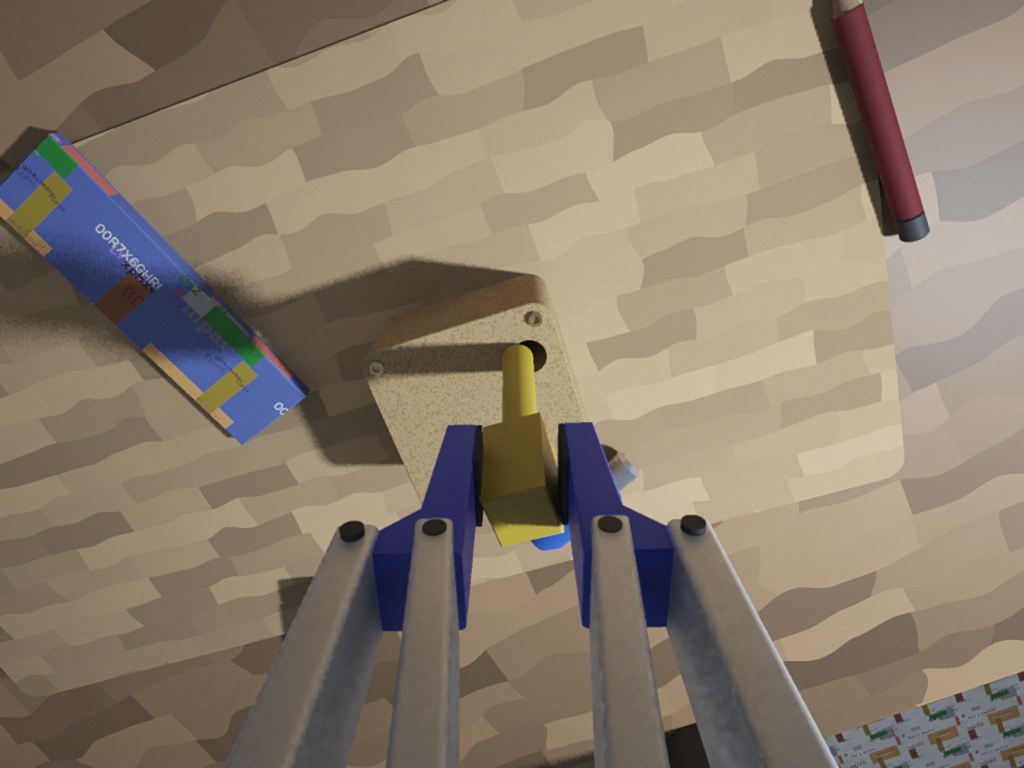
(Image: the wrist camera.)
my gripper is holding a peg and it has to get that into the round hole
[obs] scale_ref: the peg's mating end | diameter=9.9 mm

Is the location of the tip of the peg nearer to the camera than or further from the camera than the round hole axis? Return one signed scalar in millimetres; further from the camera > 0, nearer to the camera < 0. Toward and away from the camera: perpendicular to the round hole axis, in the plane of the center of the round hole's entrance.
-0.2
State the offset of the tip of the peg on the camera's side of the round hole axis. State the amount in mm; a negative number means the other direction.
0.2
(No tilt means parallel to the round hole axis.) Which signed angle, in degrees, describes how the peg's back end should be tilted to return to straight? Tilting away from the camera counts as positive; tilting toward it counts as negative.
-10°
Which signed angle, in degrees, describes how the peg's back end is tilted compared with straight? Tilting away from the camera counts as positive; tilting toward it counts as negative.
+10°
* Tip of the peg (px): [517, 357]
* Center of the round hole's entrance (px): [529, 356]
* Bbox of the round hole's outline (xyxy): [511, 339, 546, 373]
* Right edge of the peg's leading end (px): [532, 357]
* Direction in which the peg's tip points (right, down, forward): [-0.01, -0.54, 0.84]
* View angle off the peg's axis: 31°
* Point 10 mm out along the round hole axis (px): [529, 368]
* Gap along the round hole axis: 1.0 mm
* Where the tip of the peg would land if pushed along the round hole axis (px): [517, 356]
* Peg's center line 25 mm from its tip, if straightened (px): [518, 388]
